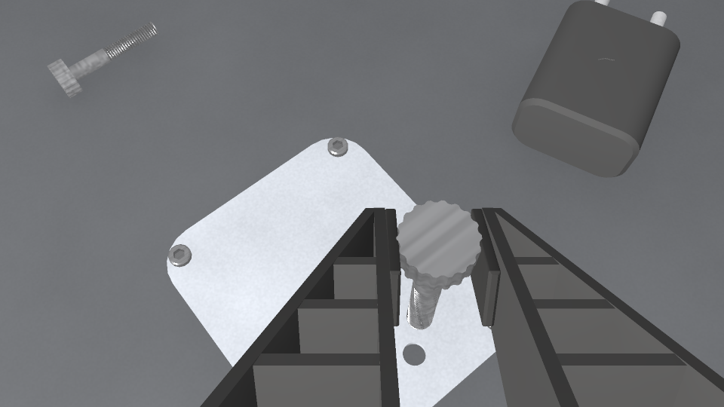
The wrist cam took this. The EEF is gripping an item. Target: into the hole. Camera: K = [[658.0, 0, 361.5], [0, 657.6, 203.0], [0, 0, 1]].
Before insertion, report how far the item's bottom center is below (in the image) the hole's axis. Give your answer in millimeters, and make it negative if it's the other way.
+2

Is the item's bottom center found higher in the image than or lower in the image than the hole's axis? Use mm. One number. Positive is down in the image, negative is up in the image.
+2

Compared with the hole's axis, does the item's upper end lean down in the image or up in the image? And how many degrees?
up, 2 deg

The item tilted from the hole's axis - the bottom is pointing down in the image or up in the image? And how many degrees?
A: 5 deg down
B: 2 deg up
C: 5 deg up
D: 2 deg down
D

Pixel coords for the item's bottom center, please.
(419,317)

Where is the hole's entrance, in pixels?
(414,353)

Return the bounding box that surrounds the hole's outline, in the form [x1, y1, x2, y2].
[402, 342, 426, 365]

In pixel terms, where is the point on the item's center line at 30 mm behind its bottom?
(435,255)

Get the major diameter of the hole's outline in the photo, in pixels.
24 px

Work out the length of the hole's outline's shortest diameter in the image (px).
23 px

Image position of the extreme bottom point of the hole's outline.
(414,365)

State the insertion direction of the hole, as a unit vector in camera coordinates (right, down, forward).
[0.00, 0.44, 0.90]

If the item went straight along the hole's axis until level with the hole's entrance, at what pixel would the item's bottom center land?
(407,362)

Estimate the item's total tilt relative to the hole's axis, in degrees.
2 deg
